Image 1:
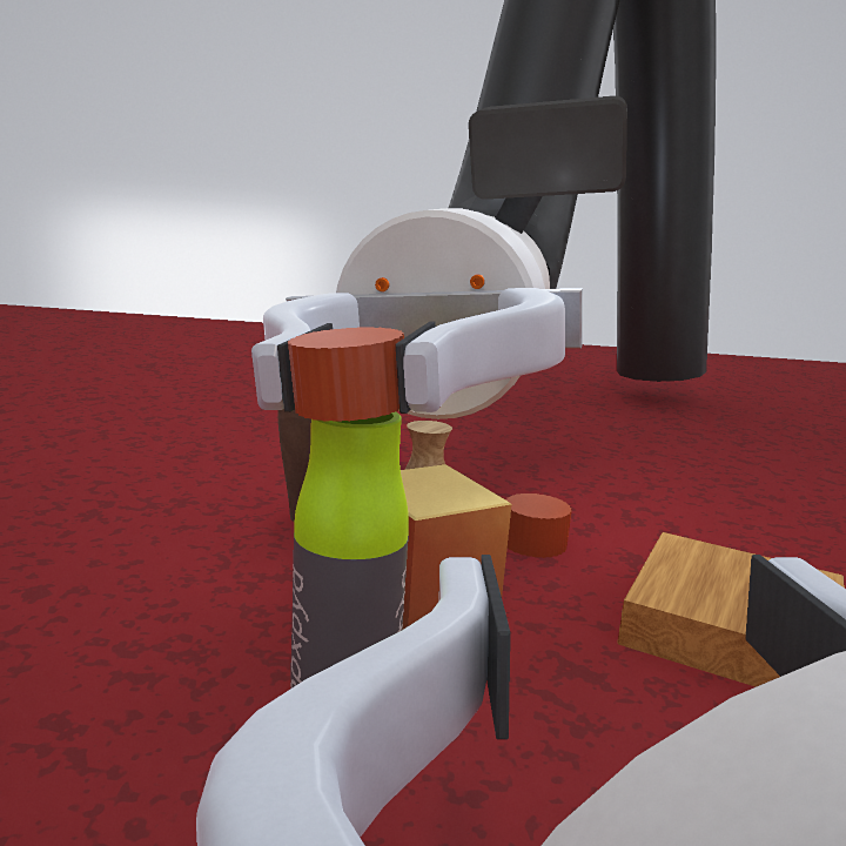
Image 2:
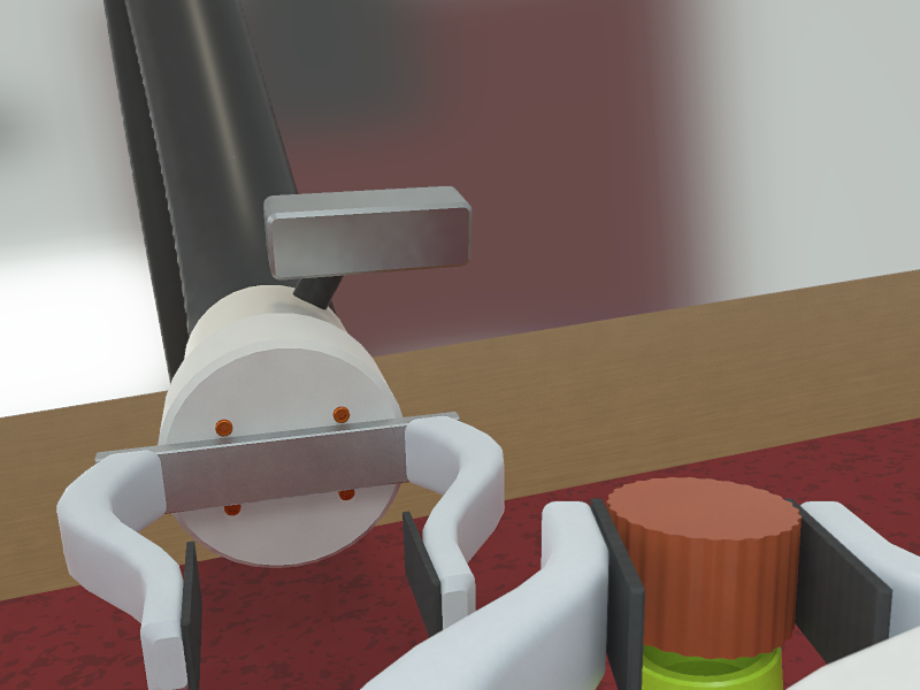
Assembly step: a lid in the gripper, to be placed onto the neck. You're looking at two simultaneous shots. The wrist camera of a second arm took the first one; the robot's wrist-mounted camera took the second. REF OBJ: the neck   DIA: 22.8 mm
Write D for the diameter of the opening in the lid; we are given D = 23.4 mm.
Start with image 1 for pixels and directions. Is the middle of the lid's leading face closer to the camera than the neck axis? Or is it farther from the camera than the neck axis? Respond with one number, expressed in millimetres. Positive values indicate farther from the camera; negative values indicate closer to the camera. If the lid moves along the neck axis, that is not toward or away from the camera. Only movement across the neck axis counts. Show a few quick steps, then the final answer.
Image 1: leading end at (352, 405), neck at (356, 414)
Image 2: leading end at (696, 613), neck at (700, 640)
Let g be the gap along the axis, d the offset away from image 1's camera, and s the offset to the right in image 1
s ≈ -1.3 mm
In image 1 it looks 2.1 mm out along the axis: 0.96 g + 0.27 d = 2.1
In image 2 it looks 4.0 mm out along the axis: 0.86 g - 0.43 d - 0.26 s = 4.0
Solving: g = 2.9 mm, d = -2.7 mm
Final answer: -2.7
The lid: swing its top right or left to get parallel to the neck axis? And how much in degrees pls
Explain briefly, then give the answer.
Leading end at (352, 405)
10 mm back along its center line: (348, 366)
If it were straight, that would be at (353, 366)
The difference has a component of 5.0 px left
At about 4.08 px/mm, that's 5.0 / 4.08 = 1.2 mm
Its top leans asin(1.2 / 10) = 7° that way, so its leading end points right
Final answer: 7 deg right
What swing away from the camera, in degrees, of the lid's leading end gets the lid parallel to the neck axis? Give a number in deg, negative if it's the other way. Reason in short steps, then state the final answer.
Leading end at (352, 405)
10 mm back along its center line: (348, 366)
If it were straight, that would be at (353, 366)
The difference has a component of 0.0 px farther from the camera
At about 0.83 px/mm, that's 0.0 / 0.83 = 0.0 mm
Its top leans asin(0.0 / 10) = 0° that way
Final answer: 0
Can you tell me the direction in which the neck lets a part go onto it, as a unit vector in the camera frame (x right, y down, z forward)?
[-0.07, 0.96, 0.27]
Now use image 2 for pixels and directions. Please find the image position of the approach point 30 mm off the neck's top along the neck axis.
(687, 451)
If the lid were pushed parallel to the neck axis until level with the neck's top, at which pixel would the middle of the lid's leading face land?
(698, 630)
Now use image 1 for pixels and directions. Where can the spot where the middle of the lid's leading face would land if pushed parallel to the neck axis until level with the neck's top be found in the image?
(351, 416)
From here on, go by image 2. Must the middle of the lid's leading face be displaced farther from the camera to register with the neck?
No
